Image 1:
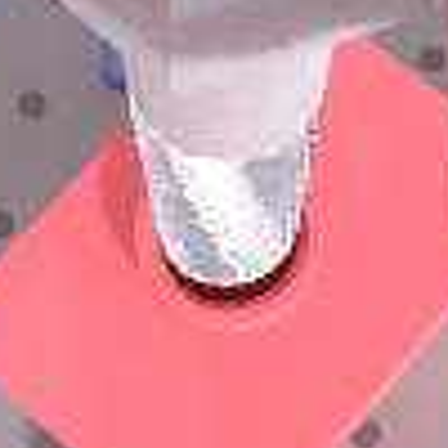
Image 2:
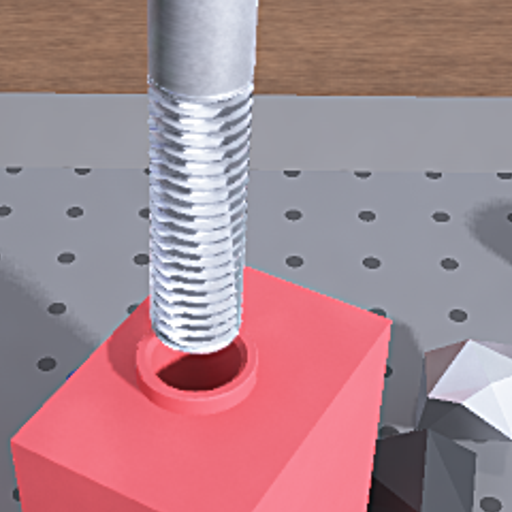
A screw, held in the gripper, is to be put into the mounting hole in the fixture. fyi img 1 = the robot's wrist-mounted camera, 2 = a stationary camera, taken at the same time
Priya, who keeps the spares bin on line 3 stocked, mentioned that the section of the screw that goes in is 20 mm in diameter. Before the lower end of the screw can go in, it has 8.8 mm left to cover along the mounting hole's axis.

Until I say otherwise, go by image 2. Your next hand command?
It's lined up and straight, so push it straight in.
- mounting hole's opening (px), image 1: [228, 232]
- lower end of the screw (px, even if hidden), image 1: [226, 217]
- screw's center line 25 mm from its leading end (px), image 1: [226, 168]
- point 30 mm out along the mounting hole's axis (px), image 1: [221, 179]
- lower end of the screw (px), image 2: [195, 325]
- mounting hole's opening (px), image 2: [196, 355]
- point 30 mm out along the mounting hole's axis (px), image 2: [194, 250]
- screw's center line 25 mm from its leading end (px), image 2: [197, 234]
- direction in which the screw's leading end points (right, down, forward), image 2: [-0.01, 0.73, 0.68]
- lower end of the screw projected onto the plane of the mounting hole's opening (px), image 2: [196, 354]
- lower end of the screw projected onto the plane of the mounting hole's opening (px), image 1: [228, 231]
